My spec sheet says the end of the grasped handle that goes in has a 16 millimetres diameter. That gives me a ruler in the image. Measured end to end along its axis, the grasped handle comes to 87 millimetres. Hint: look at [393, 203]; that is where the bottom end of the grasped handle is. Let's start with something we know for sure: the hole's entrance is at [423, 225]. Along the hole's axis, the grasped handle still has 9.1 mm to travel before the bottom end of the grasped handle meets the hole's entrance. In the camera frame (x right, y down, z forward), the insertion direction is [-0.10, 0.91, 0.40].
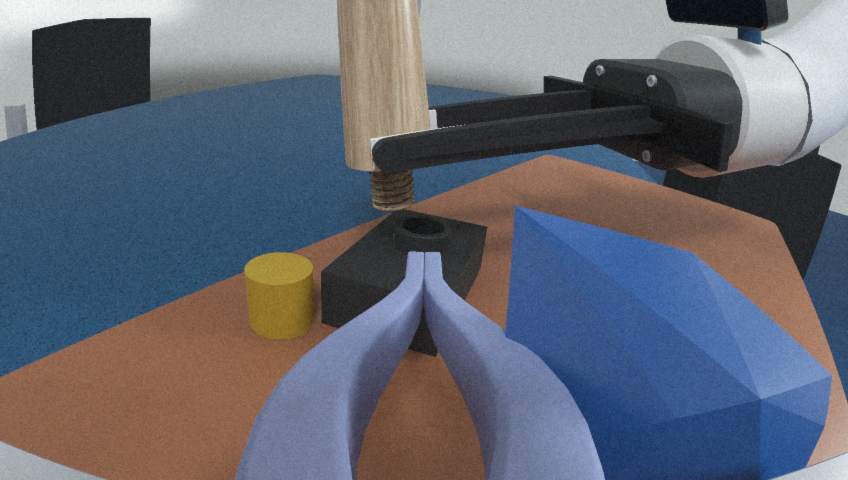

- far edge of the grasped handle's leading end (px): [394, 196]
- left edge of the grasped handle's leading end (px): [374, 204]
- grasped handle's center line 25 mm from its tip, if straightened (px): [399, 136]
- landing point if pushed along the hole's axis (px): [391, 226]
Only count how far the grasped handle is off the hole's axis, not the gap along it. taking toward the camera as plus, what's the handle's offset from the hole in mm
+3.7 mm
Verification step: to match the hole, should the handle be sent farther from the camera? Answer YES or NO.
YES
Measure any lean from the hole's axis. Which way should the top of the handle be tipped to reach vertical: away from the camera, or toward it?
away
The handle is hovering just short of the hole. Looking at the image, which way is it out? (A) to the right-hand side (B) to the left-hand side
B
